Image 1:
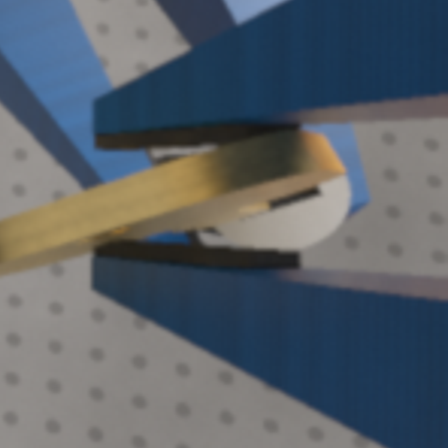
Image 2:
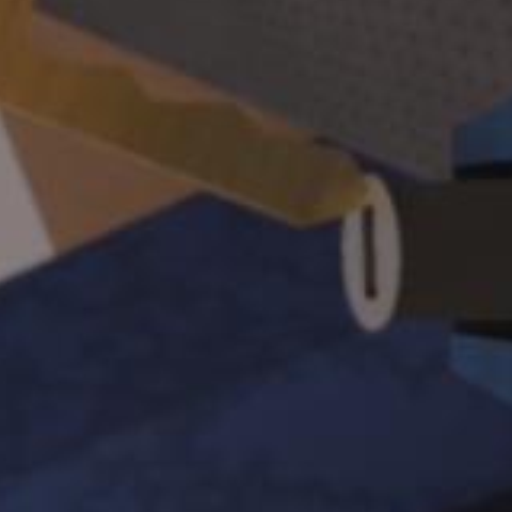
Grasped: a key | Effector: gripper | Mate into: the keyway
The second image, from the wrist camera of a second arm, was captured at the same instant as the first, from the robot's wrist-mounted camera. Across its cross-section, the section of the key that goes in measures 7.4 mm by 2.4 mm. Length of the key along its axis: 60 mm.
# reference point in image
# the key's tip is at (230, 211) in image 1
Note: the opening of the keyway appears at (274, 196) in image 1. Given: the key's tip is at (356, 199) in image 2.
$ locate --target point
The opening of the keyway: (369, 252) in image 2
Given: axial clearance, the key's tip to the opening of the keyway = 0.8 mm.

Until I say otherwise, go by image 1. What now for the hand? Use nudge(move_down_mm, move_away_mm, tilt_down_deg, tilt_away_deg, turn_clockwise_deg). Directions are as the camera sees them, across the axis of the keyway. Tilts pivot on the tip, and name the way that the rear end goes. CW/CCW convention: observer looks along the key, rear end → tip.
nudge(-2.4, 4.0, -1, 27, 1)
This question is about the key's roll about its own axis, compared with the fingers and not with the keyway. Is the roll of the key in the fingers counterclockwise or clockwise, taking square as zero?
Counterclockwise
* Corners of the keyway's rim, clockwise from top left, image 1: (226, 196), (309, 170), (323, 195), (239, 220)
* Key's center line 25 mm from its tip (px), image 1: (179, 213)
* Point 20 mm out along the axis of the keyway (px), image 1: (368, 204)
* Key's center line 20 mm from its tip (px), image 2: (133, 112)
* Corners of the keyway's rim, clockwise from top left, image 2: (361, 207), (374, 203), (377, 299), (364, 299)
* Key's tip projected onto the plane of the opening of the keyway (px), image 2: (367, 199)
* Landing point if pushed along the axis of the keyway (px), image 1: (227, 210)
